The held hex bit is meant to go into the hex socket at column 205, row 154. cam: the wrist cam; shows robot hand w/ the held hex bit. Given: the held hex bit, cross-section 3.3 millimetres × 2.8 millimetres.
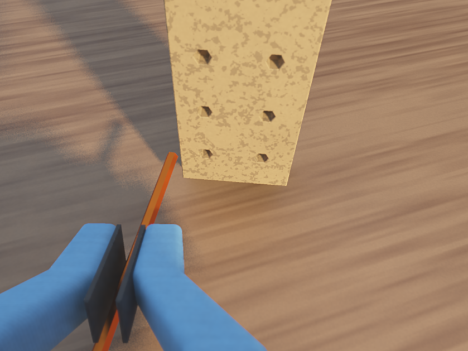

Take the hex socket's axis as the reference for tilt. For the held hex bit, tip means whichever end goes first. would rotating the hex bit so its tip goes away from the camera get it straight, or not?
yes

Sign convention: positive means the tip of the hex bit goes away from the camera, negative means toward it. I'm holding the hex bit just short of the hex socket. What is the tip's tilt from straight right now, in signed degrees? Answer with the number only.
-3

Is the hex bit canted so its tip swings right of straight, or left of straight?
Right

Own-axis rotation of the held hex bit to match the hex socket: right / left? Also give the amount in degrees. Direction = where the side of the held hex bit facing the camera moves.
Unclear from this view: probably between 22° left and 9° right. I'd look again from closer, or from another side.

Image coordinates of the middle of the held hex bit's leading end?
(172, 155)

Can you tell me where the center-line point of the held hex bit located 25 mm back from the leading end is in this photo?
(145, 228)

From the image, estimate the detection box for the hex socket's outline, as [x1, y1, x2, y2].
[198, 149, 212, 158]

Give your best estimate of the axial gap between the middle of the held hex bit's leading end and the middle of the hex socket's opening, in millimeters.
2.2 mm

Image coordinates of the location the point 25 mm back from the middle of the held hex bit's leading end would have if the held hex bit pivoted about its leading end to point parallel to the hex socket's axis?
(155, 228)

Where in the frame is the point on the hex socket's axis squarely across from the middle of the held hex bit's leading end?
(204, 159)

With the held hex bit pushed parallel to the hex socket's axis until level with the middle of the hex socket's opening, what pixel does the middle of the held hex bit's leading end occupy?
(174, 149)
